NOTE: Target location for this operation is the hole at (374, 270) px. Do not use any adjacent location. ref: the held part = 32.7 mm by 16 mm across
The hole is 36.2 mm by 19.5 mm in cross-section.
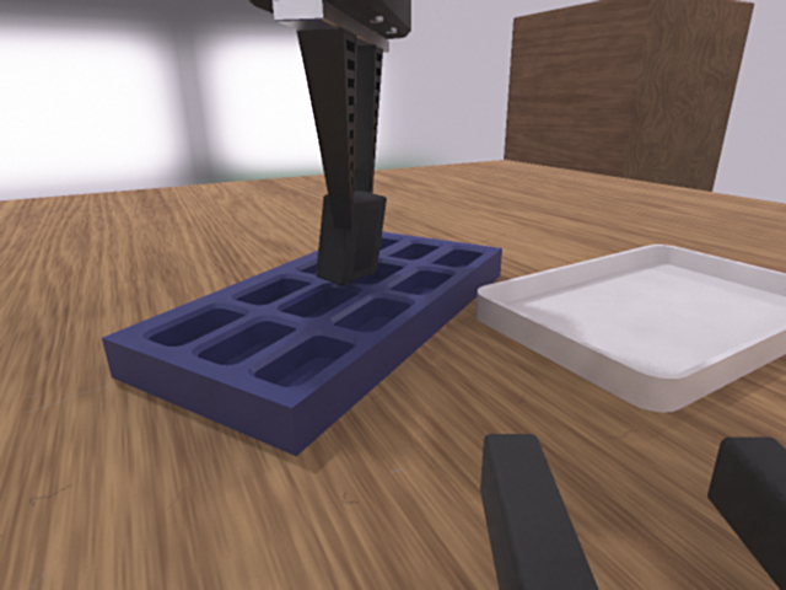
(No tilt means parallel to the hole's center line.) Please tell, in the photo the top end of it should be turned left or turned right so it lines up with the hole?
left
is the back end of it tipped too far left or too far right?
right
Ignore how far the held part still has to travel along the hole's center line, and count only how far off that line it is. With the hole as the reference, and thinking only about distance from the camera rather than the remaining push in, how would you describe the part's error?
Closer to the camera than the target
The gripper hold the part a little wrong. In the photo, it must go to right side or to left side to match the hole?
Right side
